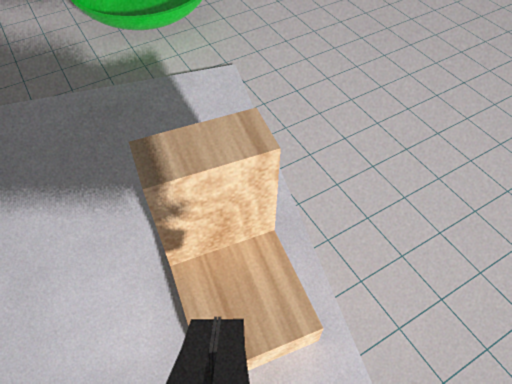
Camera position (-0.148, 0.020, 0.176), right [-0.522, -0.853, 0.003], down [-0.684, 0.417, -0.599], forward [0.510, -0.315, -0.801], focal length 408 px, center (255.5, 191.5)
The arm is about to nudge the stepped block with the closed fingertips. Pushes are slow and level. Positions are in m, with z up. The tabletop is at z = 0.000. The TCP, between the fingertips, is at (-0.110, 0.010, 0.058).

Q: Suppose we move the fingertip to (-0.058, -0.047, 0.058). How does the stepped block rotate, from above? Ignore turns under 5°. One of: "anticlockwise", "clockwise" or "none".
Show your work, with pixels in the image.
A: The push goes from (218, 334) to (280, 145).
In the image, it goes mostly up.
The center of mass is at (222, 235). Projected to the push's height, it's at (217, 191).
The push's line passes right of the center of mass.
Pushing up, right of the center of mass, turns it counterclockwise.
Answer: anticlockwise

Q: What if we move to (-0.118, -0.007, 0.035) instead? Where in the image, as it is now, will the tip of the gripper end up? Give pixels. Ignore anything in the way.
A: (279, 349)

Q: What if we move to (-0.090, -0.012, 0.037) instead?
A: (247, 273)

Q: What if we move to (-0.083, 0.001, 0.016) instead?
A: (212, 298)

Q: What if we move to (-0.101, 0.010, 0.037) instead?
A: (209, 329)

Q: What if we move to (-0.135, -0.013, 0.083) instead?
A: (350, 337)

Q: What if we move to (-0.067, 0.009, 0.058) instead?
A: (160, 224)
